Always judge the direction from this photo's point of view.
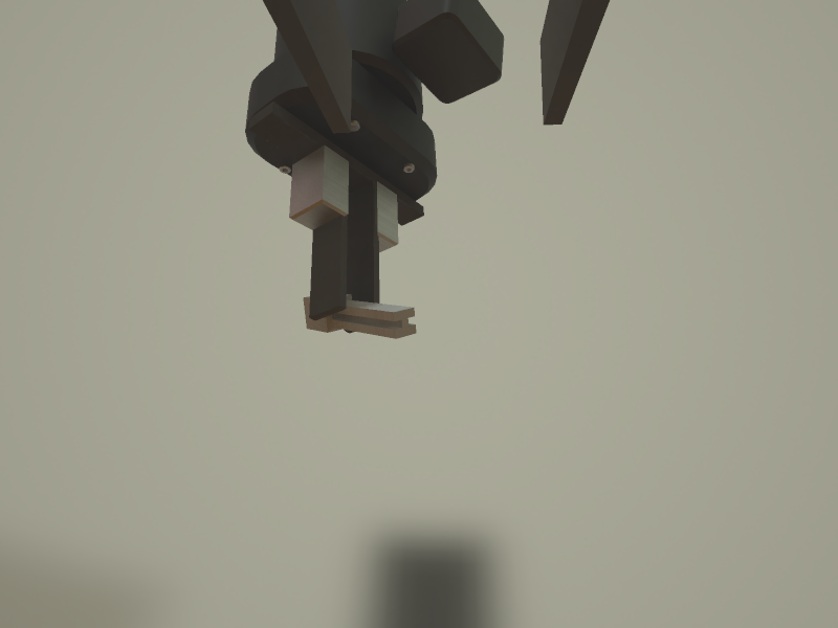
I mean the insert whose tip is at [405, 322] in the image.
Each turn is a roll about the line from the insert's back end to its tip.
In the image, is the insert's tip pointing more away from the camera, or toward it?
Toward
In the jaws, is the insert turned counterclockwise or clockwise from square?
Counterclockwise
